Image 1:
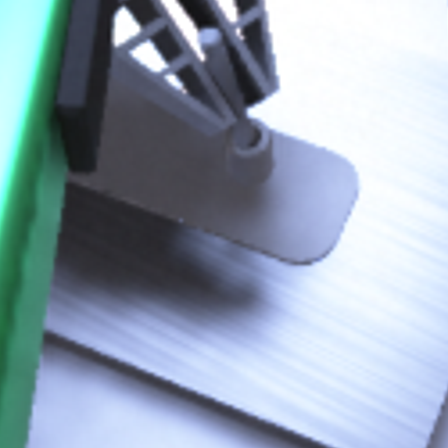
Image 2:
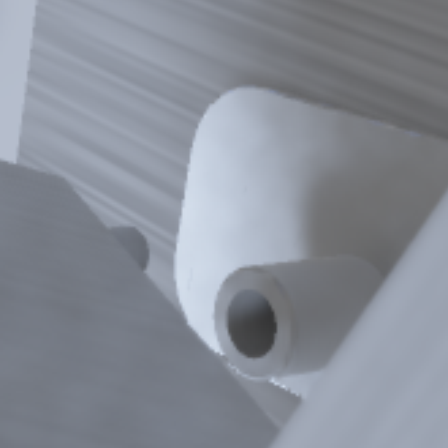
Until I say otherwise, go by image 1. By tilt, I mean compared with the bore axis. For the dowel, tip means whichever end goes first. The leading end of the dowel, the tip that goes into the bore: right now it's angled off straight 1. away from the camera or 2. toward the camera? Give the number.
2
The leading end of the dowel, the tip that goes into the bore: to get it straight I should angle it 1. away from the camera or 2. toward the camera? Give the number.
1
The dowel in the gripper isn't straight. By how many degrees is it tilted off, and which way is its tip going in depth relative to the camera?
5°, tip toward the camera
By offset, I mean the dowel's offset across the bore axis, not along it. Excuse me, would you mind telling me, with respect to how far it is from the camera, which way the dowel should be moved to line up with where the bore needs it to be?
Farther from the camera
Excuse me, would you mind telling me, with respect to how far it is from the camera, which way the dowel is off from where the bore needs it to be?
Too near the camera
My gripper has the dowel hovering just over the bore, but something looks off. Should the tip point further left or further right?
Further left.
